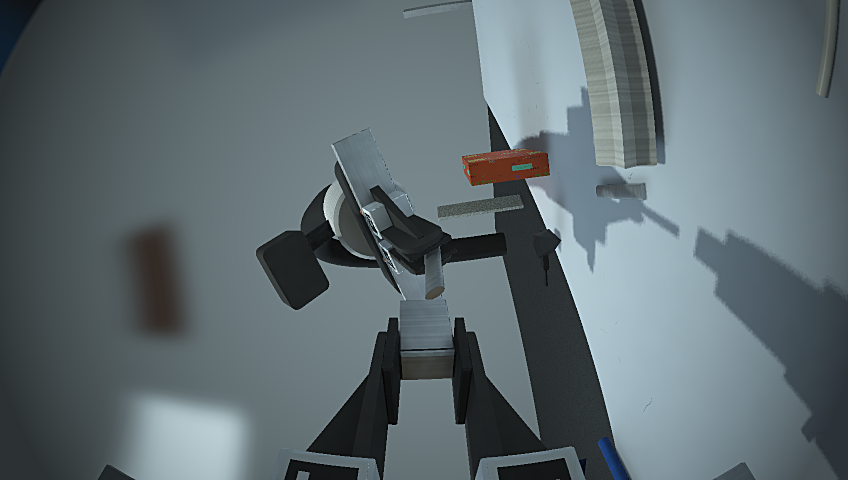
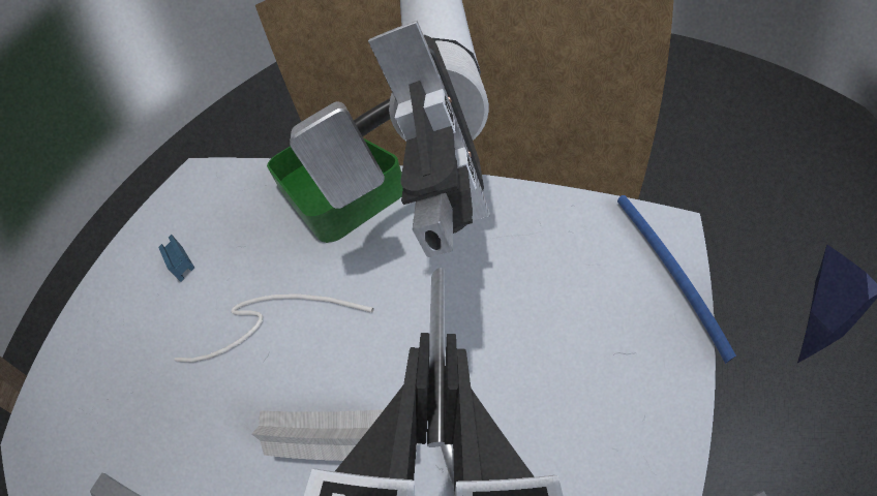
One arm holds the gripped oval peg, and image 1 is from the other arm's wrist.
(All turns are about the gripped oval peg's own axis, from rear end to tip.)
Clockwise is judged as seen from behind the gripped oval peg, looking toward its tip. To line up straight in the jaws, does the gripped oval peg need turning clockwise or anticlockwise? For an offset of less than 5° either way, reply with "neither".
Anticlockwise
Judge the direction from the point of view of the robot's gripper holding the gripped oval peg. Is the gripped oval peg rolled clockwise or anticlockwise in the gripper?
Clockwise
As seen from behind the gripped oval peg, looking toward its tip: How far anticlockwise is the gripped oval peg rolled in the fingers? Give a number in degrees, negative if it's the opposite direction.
-16
